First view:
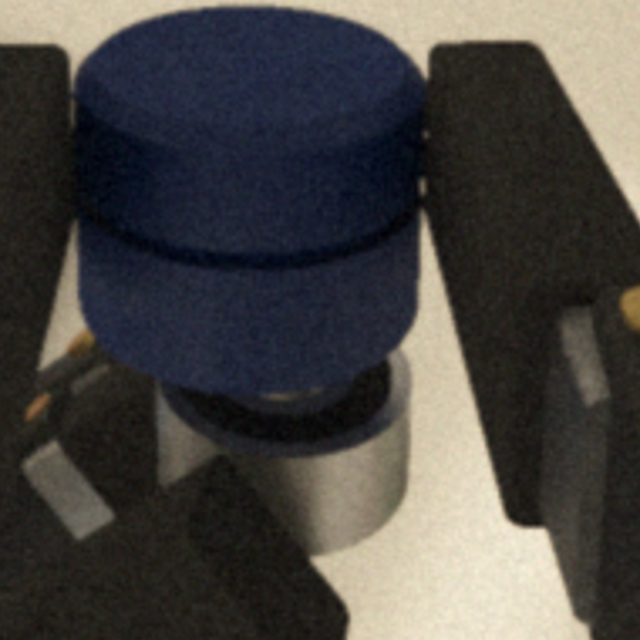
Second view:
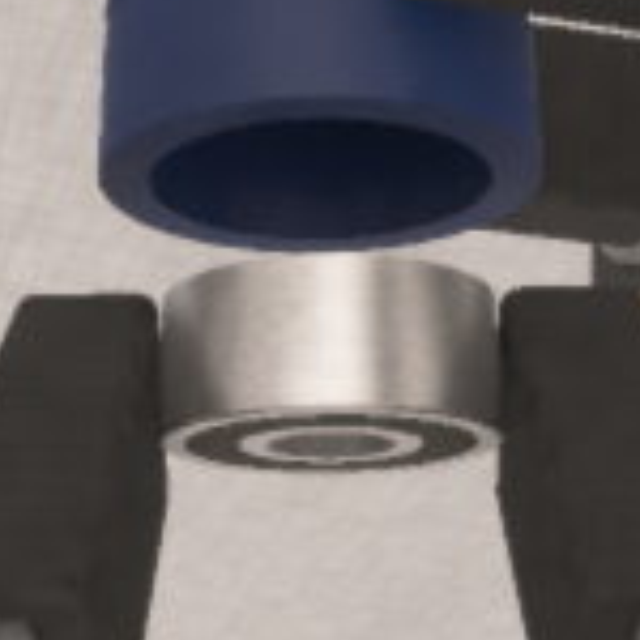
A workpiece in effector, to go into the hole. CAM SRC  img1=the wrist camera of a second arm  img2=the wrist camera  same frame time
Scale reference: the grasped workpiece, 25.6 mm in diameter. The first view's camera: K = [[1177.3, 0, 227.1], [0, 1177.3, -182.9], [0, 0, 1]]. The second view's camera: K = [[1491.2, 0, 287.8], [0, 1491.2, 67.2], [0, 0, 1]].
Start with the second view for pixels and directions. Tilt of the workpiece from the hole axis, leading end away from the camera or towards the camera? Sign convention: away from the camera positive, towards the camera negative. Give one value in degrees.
0.0
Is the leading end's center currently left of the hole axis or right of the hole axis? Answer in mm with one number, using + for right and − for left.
0.5
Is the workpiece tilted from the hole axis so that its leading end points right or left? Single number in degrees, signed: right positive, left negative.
0.0
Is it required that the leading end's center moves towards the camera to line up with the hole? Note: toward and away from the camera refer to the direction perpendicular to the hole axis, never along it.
Yes
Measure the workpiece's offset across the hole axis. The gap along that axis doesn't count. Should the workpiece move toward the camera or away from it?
toward
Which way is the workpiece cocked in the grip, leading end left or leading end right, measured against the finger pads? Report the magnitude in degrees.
0.0°
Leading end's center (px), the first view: [284, 368]
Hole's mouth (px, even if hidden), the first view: [248, 283]
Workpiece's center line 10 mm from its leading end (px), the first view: [282, 456]
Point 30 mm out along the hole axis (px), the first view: [246, 545]
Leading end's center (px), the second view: [328, 305]
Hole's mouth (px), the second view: [320, 185]
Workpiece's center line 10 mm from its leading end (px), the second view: [330, 436]
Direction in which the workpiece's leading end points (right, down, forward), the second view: [-0.01, -0.91, 0.42]
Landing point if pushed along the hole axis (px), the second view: [326, 202]
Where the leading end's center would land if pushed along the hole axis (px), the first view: [284, 291]
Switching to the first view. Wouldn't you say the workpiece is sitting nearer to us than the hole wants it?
Yes
